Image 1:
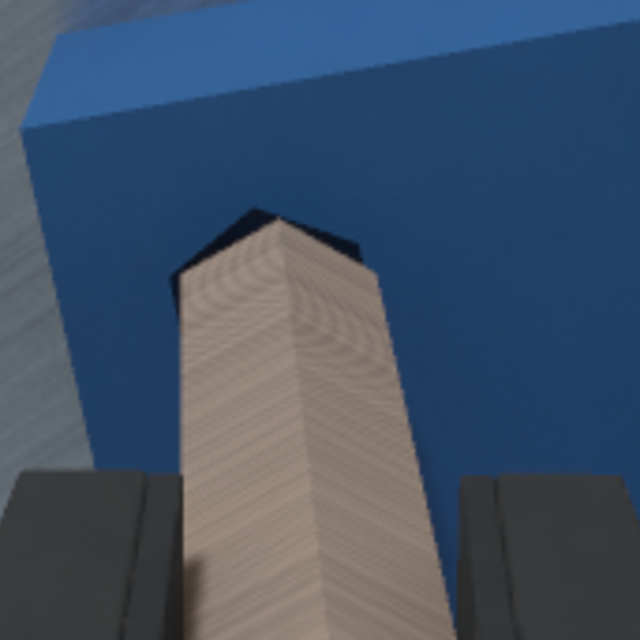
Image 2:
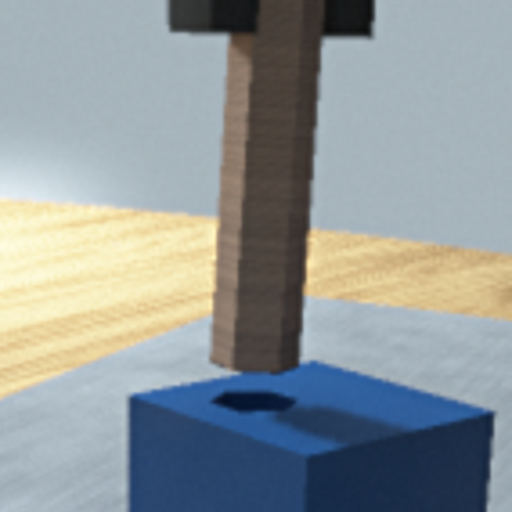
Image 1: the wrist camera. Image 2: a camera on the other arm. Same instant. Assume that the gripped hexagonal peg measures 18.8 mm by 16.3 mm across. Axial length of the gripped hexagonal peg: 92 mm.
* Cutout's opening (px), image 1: [274, 312]
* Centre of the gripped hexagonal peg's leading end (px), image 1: [278, 325]
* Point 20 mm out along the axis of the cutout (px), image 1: [269, 386]
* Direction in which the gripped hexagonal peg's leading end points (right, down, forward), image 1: [-0.06, -0.34, 0.94]
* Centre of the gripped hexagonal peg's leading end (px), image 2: [254, 365]
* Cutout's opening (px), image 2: [254, 401]
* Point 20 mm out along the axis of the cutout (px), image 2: [257, 307]
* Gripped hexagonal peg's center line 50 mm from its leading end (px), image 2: [269, 125]
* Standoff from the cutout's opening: 7.4 mm
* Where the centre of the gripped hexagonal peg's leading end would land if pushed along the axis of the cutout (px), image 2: [253, 399]
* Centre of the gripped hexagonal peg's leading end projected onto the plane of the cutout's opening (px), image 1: [279, 300]

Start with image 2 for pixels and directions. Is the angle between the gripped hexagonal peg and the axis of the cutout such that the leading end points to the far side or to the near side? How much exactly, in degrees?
Near side, 2°

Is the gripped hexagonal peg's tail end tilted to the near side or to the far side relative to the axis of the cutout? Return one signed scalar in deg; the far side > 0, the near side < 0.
2

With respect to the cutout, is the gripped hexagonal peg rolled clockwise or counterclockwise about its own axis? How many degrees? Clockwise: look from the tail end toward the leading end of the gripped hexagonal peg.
Clockwise, 11°

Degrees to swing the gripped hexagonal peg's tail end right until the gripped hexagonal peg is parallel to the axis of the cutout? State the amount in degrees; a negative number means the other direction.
-2

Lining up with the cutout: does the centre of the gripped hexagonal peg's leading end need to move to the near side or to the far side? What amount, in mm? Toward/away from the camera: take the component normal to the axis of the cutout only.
Near side, 1.2 mm

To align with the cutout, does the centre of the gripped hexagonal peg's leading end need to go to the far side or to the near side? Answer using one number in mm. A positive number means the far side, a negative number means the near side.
-1.2
